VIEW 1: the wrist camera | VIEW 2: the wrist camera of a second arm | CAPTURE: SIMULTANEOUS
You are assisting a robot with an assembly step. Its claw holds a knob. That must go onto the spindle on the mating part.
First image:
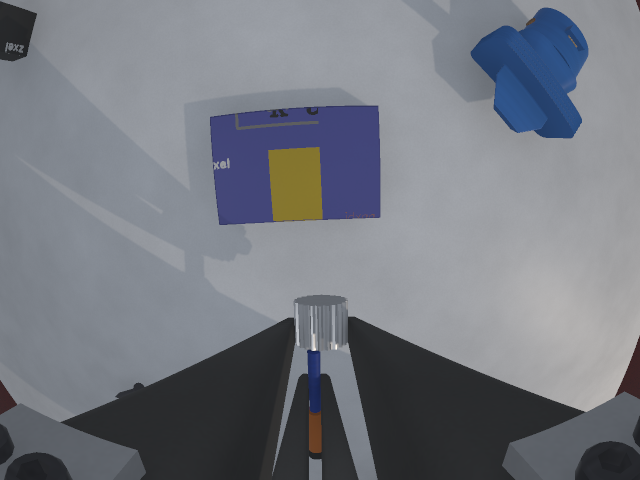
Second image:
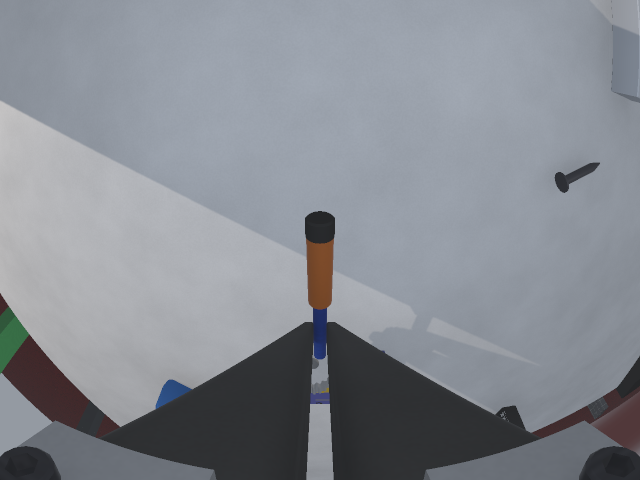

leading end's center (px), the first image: (321, 341)
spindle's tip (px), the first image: (313, 349)
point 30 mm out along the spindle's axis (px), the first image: (311, 276)
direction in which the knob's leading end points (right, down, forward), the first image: [0.02, 1.00, 0.02]
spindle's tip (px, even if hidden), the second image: (320, 355)
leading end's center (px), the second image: (312, 363)
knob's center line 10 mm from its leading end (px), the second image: (313, 371)
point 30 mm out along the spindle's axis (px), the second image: (320, 387)
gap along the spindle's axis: 4.3 mm
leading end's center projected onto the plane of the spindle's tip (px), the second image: (312, 358)
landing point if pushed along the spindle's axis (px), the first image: (321, 350)
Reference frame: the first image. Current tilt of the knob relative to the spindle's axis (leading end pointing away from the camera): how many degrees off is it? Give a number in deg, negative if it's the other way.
-11
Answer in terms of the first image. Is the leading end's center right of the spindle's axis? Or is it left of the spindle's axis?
right
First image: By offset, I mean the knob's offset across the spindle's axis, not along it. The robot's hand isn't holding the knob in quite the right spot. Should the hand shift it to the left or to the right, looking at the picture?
It should shift it to the left.
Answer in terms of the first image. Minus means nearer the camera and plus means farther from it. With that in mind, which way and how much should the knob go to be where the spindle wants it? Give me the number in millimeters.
+1.3 mm
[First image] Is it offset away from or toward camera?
Toward
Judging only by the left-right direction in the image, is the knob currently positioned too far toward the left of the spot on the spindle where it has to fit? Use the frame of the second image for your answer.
Yes
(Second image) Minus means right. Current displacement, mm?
3.1 mm
